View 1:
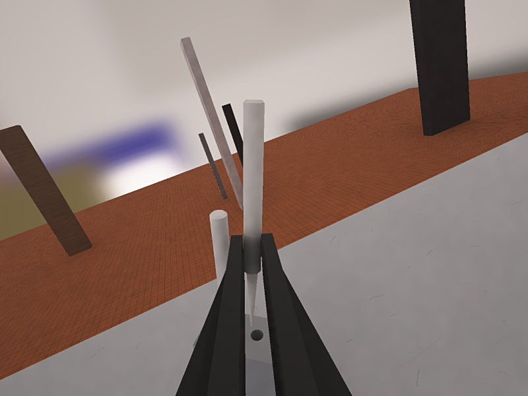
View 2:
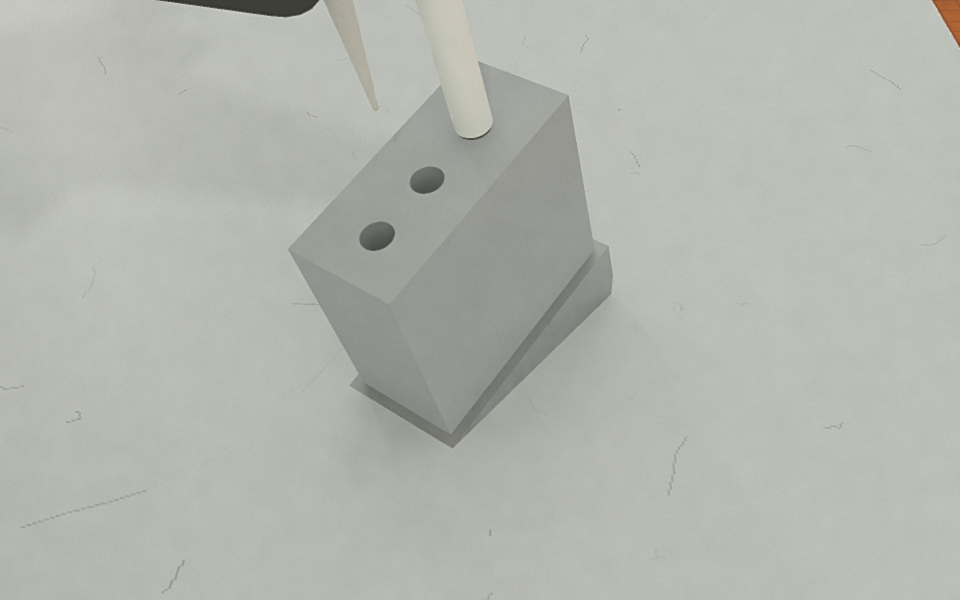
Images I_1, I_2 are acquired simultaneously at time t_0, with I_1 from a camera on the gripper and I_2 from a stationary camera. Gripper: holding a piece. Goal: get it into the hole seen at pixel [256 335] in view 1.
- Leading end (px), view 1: (251, 325)
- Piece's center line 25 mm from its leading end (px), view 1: (252, 285)
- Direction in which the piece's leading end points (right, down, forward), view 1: [-0.02, 0.93, 0.35]
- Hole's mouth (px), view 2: (427, 179)
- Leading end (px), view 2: (375, 109)
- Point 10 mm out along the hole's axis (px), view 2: (414, 145)
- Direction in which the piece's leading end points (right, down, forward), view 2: [0.14, 0.51, 0.85]
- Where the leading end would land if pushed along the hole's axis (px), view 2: (397, 166)
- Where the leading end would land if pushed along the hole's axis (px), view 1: (252, 347)

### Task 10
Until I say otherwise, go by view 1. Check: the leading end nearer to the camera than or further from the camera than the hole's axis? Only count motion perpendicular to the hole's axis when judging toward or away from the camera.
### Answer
Nearer

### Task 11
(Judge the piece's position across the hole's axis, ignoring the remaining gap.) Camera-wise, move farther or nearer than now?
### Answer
Farther

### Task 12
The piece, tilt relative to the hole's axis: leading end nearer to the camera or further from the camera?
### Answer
Nearer

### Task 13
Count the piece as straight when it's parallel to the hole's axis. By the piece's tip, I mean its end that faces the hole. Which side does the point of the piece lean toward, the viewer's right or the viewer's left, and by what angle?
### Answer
The viewer's left, 3°

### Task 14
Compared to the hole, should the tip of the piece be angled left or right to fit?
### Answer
Right.
